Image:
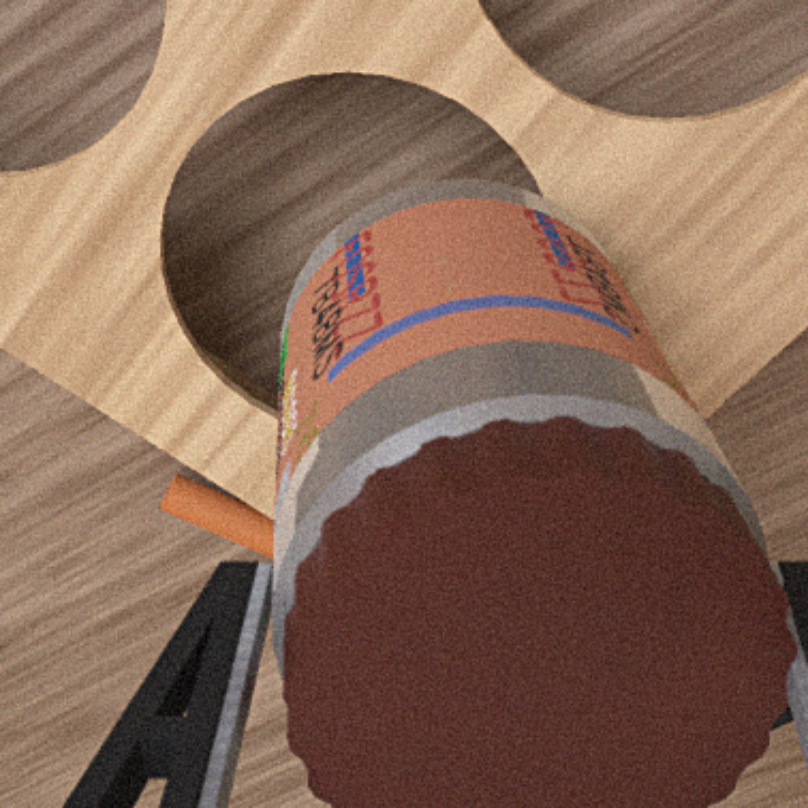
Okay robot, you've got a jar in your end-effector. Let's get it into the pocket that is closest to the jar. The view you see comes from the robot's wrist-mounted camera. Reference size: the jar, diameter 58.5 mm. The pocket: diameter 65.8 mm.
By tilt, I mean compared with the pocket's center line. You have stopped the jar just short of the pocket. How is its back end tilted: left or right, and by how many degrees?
Right, 7°
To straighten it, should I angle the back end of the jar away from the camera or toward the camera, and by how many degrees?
Away from the camera, 5 degrees
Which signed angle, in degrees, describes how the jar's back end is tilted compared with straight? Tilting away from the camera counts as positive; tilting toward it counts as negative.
-5°
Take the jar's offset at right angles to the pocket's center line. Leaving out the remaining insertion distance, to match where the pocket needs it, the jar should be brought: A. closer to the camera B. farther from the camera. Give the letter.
A
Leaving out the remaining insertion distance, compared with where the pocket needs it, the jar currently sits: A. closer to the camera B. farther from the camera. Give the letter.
B
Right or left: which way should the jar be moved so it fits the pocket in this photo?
left
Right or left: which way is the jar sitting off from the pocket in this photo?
right
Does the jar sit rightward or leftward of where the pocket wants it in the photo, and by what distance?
Rightward, 17 mm
